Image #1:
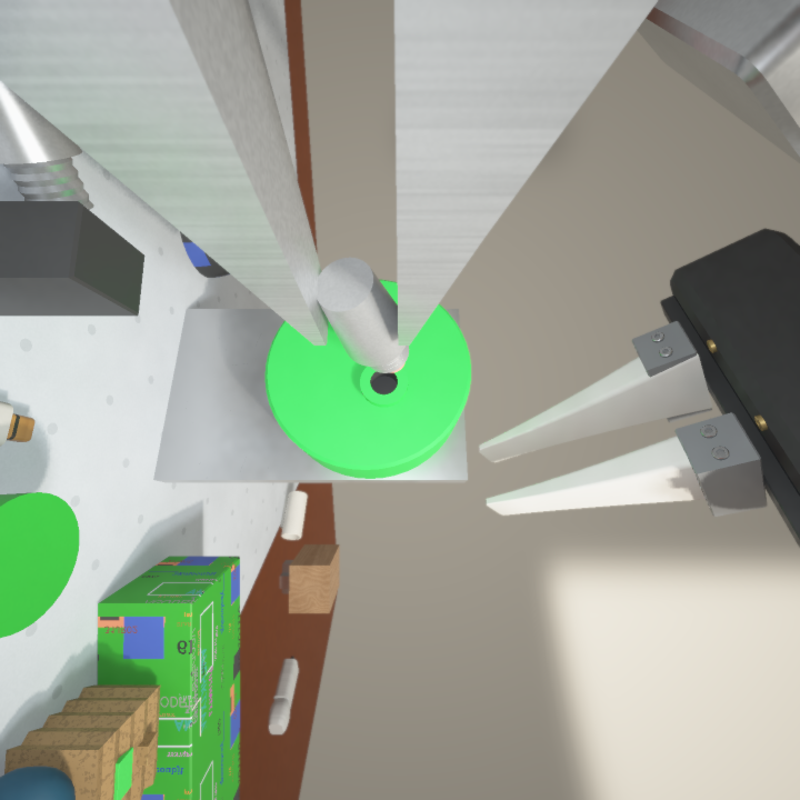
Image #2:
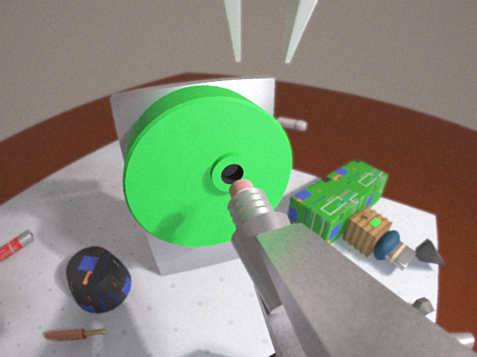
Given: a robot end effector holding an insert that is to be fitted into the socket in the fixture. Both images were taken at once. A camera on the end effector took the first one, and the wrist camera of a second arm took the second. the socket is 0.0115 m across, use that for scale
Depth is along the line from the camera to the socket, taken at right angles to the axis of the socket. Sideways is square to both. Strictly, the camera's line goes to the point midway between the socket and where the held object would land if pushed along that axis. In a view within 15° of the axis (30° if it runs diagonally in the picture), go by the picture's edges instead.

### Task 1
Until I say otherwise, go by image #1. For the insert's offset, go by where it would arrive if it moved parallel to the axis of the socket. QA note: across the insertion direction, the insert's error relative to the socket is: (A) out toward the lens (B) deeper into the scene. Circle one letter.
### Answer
B
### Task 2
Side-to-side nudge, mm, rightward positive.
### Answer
-4 mm
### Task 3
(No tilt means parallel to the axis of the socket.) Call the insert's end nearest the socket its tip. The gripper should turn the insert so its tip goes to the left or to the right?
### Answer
So the tip goes to the left.
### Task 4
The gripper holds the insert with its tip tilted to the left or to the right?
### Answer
The tip is tilted to the right.
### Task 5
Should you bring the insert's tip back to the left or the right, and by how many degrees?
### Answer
The left, 13.3°
